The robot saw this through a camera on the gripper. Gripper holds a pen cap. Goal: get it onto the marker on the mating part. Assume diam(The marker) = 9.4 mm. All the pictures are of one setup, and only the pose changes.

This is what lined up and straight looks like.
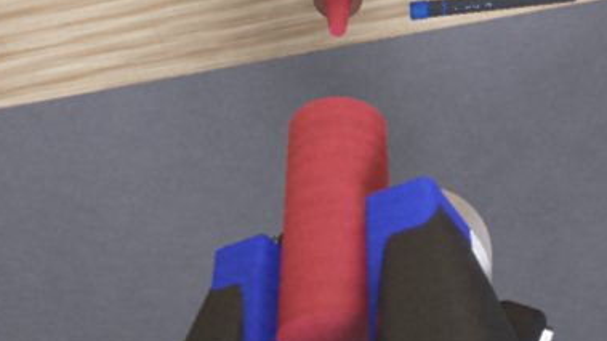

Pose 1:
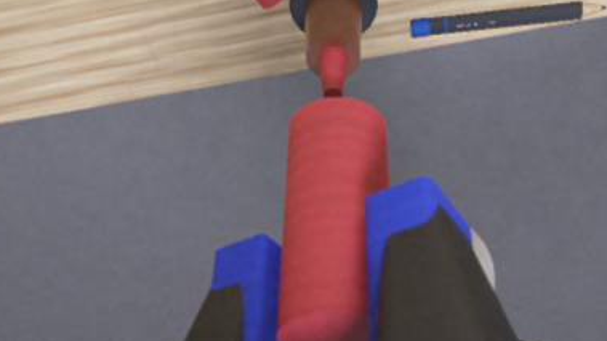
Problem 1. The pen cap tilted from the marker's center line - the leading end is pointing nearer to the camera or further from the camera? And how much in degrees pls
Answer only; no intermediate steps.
0°
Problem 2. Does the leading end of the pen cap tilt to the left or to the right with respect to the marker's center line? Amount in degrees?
0°
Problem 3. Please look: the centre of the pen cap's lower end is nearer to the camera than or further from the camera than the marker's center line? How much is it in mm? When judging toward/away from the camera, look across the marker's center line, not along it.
1.3 mm further
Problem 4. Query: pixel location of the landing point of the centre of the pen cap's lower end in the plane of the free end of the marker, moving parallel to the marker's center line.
[337, 101]
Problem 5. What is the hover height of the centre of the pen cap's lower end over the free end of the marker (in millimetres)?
6.0
